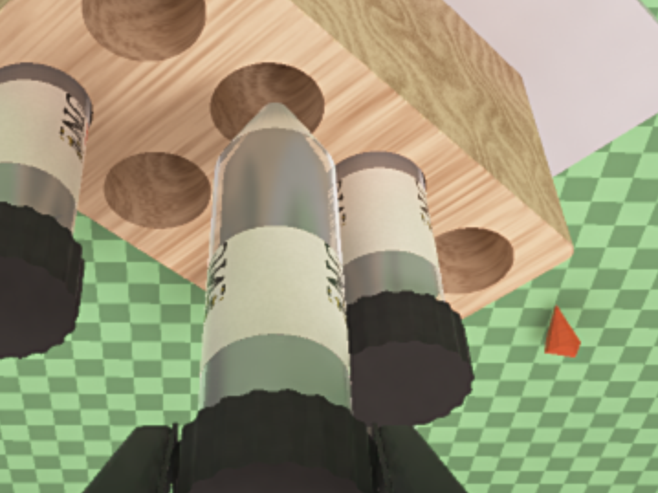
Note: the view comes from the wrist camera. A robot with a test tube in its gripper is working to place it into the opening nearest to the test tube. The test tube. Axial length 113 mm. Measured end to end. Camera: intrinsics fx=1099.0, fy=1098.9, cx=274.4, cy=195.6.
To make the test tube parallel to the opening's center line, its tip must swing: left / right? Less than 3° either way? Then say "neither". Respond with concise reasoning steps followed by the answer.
Tip at (275, 114)
50 mm back along its center line: (275, 256)
If it were straight, that would be at (282, 272)
The difference has a component of 6.4 px left
At about 4.92 px/mm, that's 6.4 / 4.92 = 1.3 mm
Its tail end leans asin(1.3 / 50) = 1° that way, so its tip points right
Answer: neither

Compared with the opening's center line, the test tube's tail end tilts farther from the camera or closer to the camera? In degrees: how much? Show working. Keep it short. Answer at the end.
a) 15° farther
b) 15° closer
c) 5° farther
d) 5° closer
If it were straight, the test tube would be seen about 40° from end-on
It's seen about 35° from end-on
Its tail end leans 40 - 35 = 5° closer to the camera, so its tip points farther from the camera
Answer: d

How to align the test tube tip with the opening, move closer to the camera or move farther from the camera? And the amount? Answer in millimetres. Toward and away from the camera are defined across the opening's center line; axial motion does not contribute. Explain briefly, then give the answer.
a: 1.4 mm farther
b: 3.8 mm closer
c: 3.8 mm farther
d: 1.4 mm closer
Tip at (275, 114), opening at (267, 108)
Gap along the axis ≈ 6.7 mm
Pushed straight in, it lands at (274, 95)
Its miss has a component of 12.0 px closer to the camera
Scale that way ≈ 3.19 px/mm
Offset = 12.0 / 3.19 = 3.8 mm
Answer: c
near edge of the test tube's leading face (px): (274, 102)
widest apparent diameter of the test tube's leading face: 28 px
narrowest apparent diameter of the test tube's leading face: 23 px
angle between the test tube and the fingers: 28°
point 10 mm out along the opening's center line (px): (268, 135)
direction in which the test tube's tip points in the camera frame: [0.00, -0.63, 0.77]
